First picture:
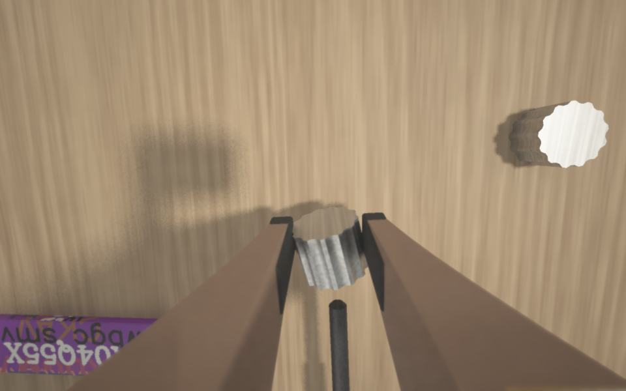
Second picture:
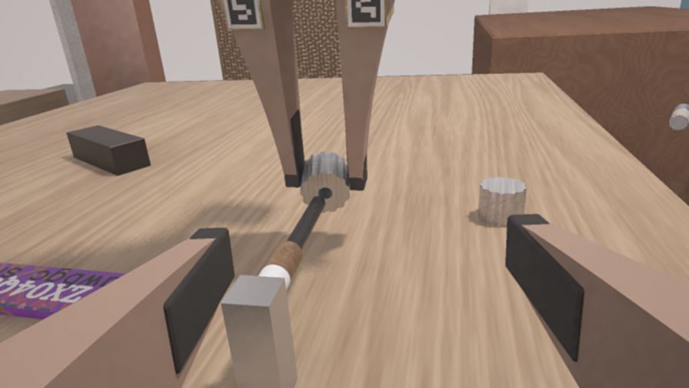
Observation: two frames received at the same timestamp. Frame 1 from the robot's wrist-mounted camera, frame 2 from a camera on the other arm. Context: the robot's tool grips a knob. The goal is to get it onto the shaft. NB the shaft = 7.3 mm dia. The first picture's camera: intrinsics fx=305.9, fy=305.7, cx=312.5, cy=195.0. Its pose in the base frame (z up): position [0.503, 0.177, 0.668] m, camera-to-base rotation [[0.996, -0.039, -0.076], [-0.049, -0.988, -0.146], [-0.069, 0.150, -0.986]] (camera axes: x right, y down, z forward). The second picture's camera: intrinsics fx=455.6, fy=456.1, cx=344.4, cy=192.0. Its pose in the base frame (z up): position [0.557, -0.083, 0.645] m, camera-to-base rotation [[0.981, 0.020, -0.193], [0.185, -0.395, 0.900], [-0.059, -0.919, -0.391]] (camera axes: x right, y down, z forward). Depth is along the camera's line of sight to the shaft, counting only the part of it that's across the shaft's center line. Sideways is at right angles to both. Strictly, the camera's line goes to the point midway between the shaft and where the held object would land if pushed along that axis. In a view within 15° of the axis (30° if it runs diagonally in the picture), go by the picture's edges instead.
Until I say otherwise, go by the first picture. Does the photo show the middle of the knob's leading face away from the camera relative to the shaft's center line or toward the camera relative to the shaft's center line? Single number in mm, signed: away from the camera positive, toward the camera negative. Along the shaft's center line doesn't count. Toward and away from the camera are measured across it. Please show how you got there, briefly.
The first picture: leading end at (335, 268), shaft at (337, 301)
The second picture: leading end at (325, 193), shaft at (319, 201)
Let g be the gap along the axis, d the offset away from the first picture's camera, and s the offset to the right in the first picture
s ≈ -0.1 mm
In the first picture it looks 12.6 mm out along the axis: 0.89 g + 0.47 d = 12.6
In the second picture it looks 5.2 mm out along the axis: 0.47 g - 0.76 d + 0.45 s = 5.2
Solving: g = 13.4 mm, d = 1.4 mm
Answer: +1.4
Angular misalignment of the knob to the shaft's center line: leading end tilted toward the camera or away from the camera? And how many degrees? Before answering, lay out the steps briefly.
If it were straight, the knob would be seen about 68° from end-on
It's seen about 56° from end-on
Its back end leans 68 - 56 = 12° toward the camera, so its leading end points away from the camera
Answer: Away, 12°
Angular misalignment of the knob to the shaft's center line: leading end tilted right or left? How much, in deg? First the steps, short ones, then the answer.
Leading end at (335, 268)
20 mm back along its center line: (324, 224)
If it were straight, that would be at (334, 219)
The difference has a component of 9.8 px left
At about 2.61 px/mm, that's 9.8 / 2.61 = 3.8 mm
Its back end leans asin(3.8 / 20) = 11° that way, so its leading end points right
Answer: Right, 11°
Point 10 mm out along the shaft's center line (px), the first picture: (336, 278)
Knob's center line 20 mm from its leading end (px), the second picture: (325, 172)
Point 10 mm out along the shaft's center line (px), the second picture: (323, 193)
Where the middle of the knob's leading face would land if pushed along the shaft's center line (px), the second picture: (319, 204)
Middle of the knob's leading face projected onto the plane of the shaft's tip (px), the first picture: (337, 300)
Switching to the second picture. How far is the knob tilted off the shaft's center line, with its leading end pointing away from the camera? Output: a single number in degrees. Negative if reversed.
+6
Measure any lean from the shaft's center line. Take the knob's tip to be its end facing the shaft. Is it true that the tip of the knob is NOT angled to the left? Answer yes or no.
yes
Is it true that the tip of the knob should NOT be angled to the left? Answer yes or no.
no
